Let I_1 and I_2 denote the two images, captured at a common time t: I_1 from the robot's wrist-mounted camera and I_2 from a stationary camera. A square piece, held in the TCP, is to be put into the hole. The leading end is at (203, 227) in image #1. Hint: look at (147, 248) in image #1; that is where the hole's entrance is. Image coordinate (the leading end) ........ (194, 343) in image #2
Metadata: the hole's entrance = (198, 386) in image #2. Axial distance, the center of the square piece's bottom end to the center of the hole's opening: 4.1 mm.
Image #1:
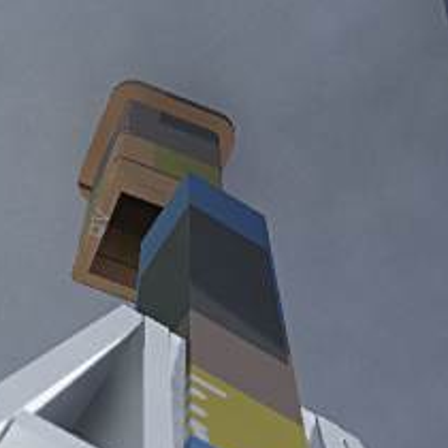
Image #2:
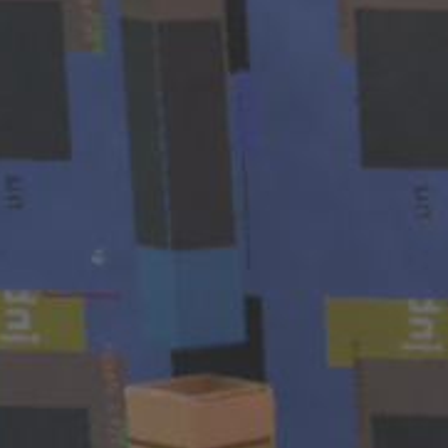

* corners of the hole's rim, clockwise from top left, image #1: (121, 190), (208, 224), (173, 304), (87, 272)
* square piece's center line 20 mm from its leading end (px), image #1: (205, 295)
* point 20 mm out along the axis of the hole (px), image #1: (140, 319)
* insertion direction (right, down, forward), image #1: [-0.06, -0.29, 0.95]
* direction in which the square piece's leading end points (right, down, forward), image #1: [-0.06, -0.28, 0.96]
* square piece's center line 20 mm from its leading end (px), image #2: (183, 182)
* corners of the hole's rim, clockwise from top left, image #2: (140, 386), (205, 376), (256, 385), (192, 396)
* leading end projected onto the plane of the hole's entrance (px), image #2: (196, 376)
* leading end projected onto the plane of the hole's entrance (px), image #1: (202, 215)
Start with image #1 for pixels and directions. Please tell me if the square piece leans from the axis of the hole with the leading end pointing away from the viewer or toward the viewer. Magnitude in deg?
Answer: 1 deg away
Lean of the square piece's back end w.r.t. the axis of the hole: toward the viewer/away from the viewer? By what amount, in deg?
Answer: 1 deg toward
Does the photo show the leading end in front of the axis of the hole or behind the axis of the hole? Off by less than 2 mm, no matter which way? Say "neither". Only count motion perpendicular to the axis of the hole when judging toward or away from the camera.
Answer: in front
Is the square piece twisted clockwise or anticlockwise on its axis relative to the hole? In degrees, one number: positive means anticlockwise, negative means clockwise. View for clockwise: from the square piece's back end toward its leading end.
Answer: -10
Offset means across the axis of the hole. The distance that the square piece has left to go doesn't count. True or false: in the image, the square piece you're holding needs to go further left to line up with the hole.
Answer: True
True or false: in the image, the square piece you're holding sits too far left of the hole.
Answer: False
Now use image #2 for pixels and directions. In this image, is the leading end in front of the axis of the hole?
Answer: no
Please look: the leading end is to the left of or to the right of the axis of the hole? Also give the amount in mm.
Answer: 0.2 mm left
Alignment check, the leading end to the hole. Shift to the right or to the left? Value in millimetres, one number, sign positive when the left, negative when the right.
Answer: -0.2
